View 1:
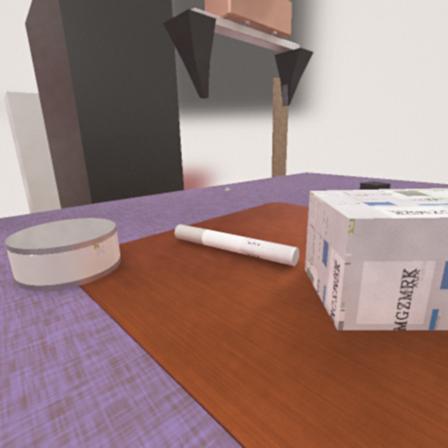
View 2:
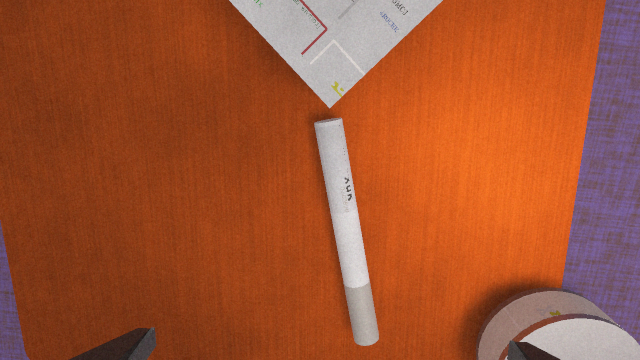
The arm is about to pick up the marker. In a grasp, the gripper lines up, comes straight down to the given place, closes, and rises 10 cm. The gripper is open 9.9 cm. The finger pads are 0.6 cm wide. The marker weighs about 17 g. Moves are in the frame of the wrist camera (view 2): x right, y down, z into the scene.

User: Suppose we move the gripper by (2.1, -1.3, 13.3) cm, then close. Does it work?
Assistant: Yes

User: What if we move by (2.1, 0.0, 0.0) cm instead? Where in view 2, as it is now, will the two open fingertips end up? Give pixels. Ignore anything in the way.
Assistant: (230, 336) and (584, 349)

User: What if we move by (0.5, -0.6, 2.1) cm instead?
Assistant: (195, 294) and (493, 304)

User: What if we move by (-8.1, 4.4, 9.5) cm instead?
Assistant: (72, 350) and (263, 357)

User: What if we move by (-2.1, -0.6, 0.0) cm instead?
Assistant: (82, 315) and (432, 328)

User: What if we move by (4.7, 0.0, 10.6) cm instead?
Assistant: (319, 262) and (504, 267)

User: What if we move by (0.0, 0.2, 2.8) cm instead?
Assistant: (187, 312) and (470, 322)
